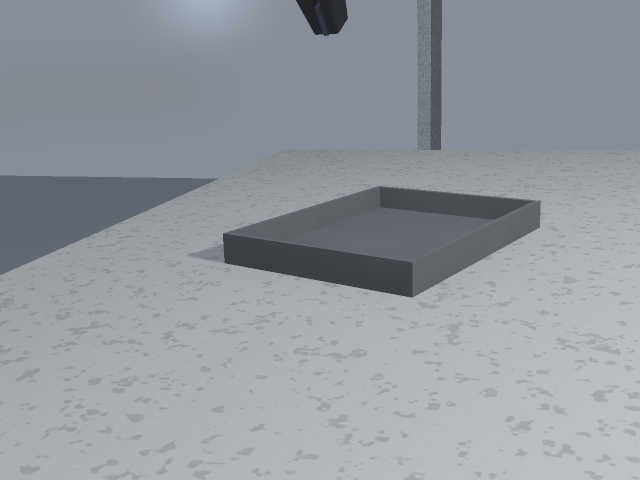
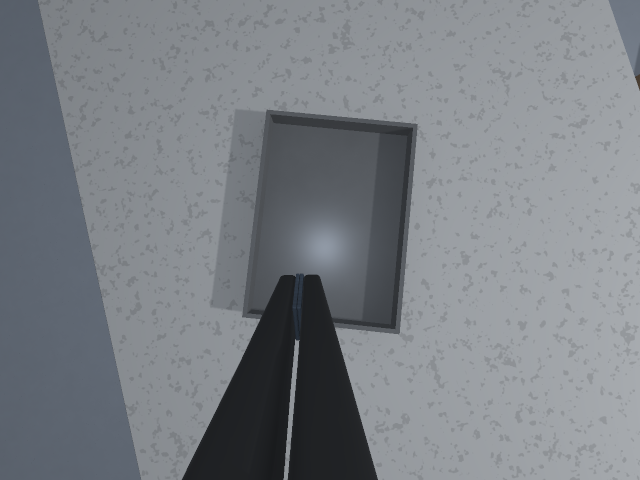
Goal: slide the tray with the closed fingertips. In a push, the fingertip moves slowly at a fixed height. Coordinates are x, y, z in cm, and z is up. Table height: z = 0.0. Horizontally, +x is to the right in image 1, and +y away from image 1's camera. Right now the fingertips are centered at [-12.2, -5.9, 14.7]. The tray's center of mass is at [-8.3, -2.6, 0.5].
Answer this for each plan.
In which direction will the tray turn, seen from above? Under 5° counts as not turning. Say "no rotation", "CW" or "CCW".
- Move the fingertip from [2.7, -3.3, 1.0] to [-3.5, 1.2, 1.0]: CCW
